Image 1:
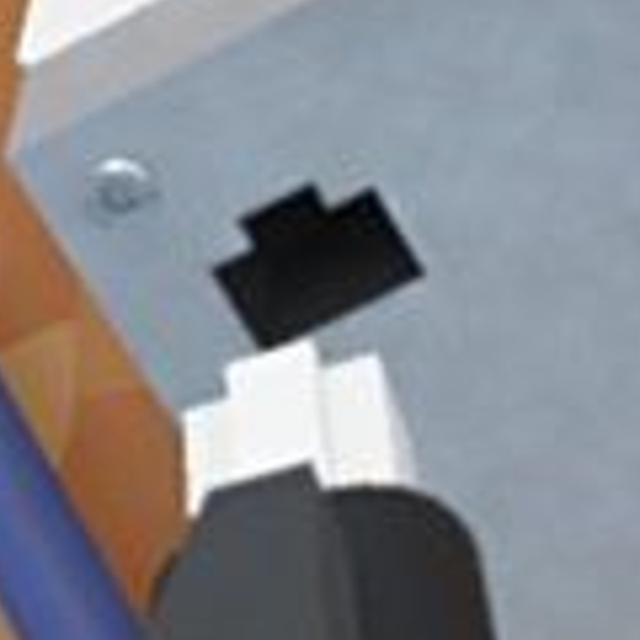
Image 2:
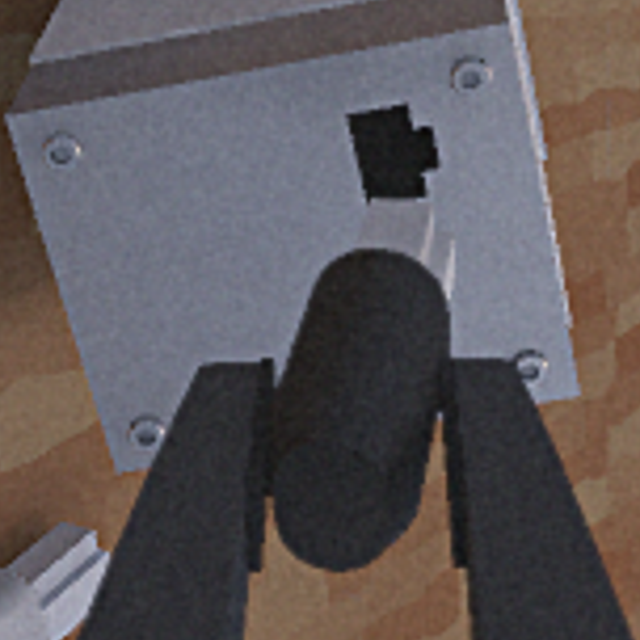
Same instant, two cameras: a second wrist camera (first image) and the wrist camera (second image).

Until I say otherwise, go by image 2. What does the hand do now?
Tilt the held object's tail end 8.2 degrees right, pivoting on its tip. Turn it 10.9 degrees counterclockwise, as seen from its tail end. Shift the held object 0.18 cm left and 0.07 cm away from the camera. Then push it straight in.
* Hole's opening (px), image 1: (317, 271)
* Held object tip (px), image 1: (297, 424)
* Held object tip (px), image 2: (403, 248)
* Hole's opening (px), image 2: (387, 155)
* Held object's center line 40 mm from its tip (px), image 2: (335, 493)
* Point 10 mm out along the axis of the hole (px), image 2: (386, 194)
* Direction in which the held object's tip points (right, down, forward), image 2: [0.15, -0.39, 0.91]
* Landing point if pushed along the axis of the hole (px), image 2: (402, 150)
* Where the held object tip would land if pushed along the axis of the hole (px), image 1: (299, 251)
